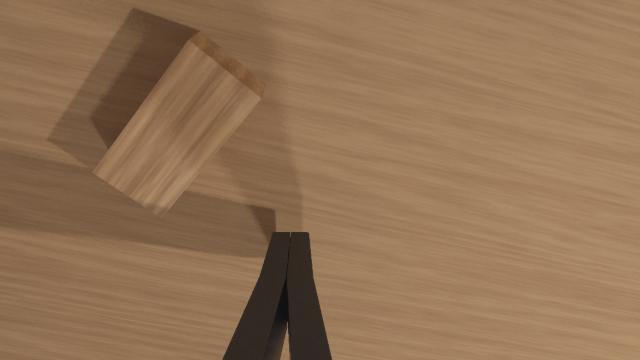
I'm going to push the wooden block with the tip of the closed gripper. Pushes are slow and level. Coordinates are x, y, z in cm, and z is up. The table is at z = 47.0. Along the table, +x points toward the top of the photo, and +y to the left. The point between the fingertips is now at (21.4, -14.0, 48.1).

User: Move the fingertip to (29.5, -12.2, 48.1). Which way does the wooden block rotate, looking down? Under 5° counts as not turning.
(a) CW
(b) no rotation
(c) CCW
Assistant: c
